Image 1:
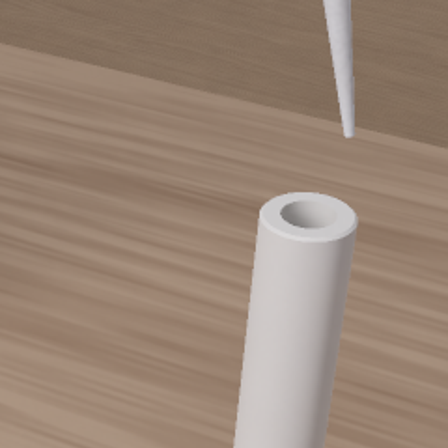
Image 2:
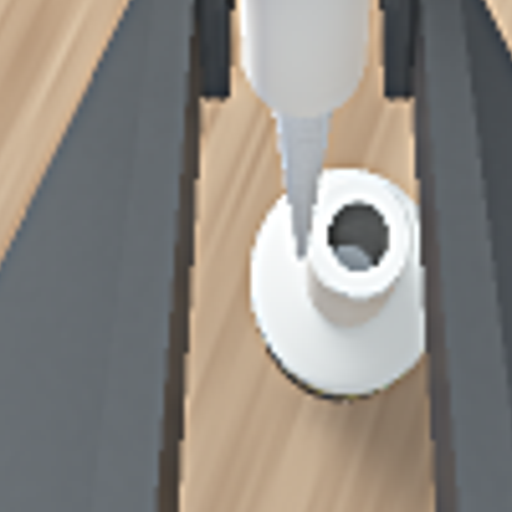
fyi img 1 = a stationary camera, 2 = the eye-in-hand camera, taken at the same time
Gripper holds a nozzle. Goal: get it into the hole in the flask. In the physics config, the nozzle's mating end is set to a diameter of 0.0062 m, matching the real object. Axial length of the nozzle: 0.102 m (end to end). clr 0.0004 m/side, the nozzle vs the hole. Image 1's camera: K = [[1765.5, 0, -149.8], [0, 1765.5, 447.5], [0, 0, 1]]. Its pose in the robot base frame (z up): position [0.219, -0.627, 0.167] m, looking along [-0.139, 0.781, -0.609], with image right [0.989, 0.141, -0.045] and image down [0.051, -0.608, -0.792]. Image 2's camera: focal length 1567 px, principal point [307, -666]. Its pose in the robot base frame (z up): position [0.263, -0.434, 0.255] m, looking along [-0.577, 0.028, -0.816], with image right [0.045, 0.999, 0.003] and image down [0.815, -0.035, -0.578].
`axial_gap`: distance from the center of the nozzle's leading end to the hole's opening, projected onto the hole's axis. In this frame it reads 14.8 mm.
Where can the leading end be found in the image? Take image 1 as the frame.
[349, 134]

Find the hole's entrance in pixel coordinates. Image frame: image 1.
[308, 214]

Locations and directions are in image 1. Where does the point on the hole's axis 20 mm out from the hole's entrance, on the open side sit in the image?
[327, 68]

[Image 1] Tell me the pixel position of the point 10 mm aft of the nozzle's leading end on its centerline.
[342, 57]

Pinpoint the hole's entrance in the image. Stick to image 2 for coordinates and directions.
[358, 235]

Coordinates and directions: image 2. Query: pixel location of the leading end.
[301, 253]

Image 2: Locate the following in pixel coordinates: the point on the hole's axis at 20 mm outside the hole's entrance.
[364, 214]

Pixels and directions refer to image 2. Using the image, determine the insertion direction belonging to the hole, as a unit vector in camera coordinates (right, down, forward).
[0.00, 0.58, 0.82]

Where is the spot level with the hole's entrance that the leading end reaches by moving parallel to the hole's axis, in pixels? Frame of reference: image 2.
[301, 266]

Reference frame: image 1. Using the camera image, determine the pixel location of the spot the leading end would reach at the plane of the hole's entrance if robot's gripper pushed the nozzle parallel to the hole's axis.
[334, 242]

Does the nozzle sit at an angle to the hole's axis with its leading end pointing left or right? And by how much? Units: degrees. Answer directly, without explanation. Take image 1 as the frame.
Right, 12°

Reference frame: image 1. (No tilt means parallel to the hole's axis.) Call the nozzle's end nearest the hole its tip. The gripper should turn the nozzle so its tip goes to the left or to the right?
So the tip goes to the left.

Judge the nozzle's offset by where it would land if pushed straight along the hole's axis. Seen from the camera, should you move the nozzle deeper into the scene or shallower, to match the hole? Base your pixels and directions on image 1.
Deeper

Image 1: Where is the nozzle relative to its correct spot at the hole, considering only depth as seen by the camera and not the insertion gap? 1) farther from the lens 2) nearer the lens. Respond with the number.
2

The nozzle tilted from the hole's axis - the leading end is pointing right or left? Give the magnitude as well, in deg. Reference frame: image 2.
0°

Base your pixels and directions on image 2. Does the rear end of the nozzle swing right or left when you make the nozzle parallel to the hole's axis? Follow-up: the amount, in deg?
0°

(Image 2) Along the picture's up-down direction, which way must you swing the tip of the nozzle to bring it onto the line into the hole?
Upward
